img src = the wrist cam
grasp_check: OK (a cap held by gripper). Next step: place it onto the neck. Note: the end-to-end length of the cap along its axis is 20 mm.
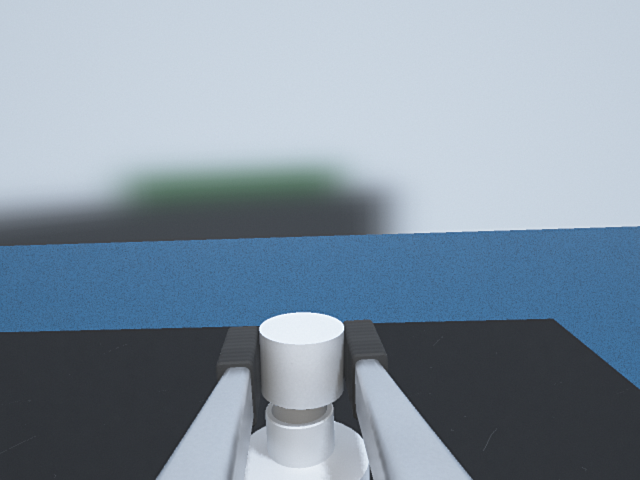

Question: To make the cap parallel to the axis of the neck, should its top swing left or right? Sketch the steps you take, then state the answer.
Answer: Leading end at (302, 388)
20 mm back along its center line: (301, 328)
If it were straight, that would be at (299, 328)
The difference has a component of 2.4 px right
At about 3.27 px/mm, that's 2.4 / 3.27 = 0.7 mm
Its top leans asin(0.7 / 20) = 2° that way, so its leading end points left
Answer: Left
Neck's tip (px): (299, 408)
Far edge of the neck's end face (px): (298, 391)
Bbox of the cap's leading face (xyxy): [261, 369, 343, 410]
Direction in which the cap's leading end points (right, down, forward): [0.00, 0.98, 0.20]
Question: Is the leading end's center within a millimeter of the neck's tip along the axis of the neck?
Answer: No
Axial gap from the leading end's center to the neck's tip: 6.2 mm
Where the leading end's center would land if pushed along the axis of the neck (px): (303, 405)
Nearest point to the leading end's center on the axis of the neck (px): (298, 390)
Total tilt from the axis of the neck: 2°
